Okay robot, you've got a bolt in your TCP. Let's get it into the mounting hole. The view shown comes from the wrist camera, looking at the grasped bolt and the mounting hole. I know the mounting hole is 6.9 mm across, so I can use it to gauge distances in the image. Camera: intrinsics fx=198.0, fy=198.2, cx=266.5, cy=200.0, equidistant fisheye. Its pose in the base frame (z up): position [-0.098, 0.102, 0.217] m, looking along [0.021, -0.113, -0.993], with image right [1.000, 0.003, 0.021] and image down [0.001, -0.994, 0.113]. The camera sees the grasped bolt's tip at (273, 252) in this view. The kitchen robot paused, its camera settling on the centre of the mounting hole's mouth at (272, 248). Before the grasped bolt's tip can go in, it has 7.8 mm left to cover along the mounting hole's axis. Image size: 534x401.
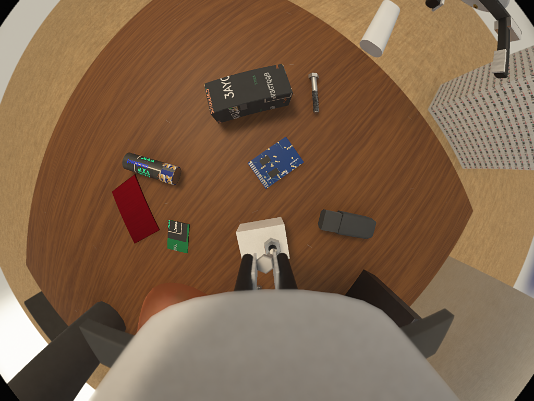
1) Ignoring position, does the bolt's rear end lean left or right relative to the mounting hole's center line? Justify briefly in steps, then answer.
Tip at (273, 252)
30 mm back along its center line: (268, 259)
If it were straight, that would be at (276, 269)
The difference has a component of 6.9 px left
At about 1.63 px/mm, that's 6.9 / 1.63 = 4.2 mm
Its rear end leans asin(4.2 / 30) = 8° that way, so its tip points right
=> Left
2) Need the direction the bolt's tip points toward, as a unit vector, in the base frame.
[0.17, -0.21, -0.96]
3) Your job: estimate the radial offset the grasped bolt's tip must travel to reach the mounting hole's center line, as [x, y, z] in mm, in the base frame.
[-0.6, 0.0, 0.0]
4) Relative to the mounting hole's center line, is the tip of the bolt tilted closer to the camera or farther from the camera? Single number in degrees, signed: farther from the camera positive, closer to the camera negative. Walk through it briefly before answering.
Tip at (273, 252)
30 mm back along its center line: (268, 259)
If it were straight, that would be at (276, 269)
The difference has a component of 10.1 px closer to the camera
At about 1.45 px/mm, that's 10.1 / 1.45 = 7.0 mm
Its rear end leans asin(7.0 / 30) = 13° that way, so its tip points farther from the camera
=> 13
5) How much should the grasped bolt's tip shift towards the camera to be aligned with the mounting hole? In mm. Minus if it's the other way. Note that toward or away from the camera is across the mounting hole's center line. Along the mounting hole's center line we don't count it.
0.1
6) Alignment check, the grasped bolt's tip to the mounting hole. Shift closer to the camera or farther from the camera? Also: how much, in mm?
Closer, 0.1 mm
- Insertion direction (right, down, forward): [-0.02, -0.11, 0.99]
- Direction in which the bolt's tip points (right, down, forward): [0.15, 0.10, 0.98]
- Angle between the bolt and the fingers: 16°
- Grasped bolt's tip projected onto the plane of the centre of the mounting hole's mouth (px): (273, 248)
